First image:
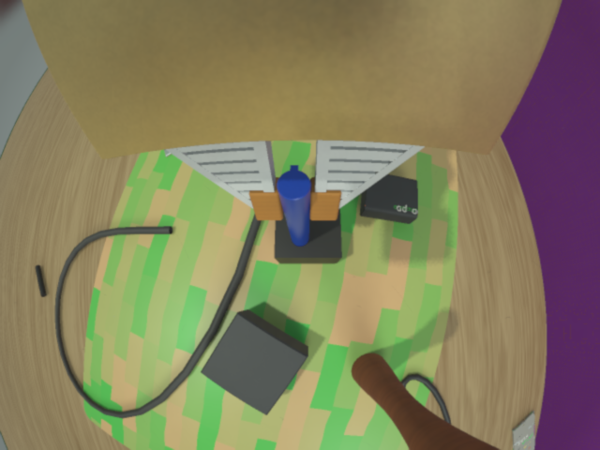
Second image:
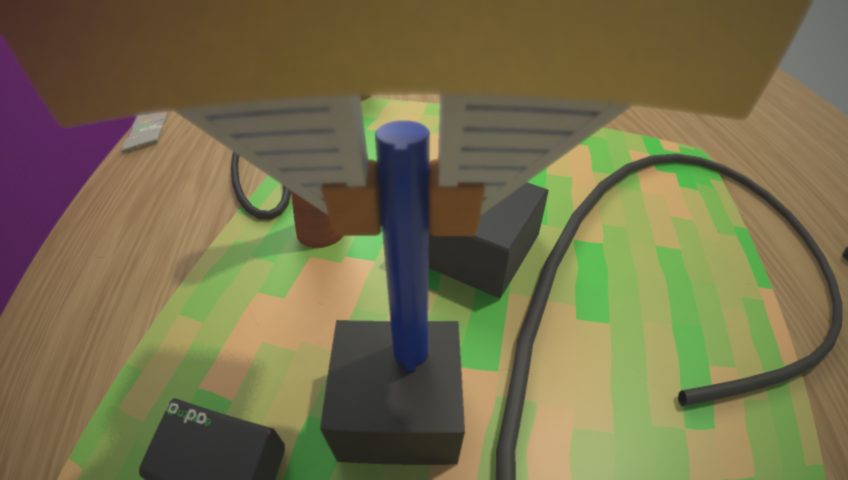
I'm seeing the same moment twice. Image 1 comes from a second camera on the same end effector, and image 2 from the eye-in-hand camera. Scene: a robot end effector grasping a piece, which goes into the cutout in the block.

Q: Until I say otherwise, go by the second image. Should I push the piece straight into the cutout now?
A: Yes. It's lined up and straight, so guide it straight in.

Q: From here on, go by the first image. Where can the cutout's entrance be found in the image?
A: (300, 237)

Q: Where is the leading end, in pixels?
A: (300, 237)

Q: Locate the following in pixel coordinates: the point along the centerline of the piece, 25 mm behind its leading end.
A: (298, 225)

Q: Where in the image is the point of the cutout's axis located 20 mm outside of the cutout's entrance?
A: (298, 228)

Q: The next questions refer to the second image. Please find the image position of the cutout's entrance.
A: (410, 352)

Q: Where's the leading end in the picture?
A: (410, 352)

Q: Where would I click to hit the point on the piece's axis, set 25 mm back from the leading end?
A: (408, 295)

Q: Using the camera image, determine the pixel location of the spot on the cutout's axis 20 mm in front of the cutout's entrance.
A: (409, 308)

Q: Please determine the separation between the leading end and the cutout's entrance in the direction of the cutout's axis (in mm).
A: 0.2

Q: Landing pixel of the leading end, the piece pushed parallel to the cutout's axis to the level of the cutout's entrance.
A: (410, 352)

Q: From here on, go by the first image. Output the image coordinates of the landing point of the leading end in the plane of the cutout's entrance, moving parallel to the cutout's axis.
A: (300, 237)
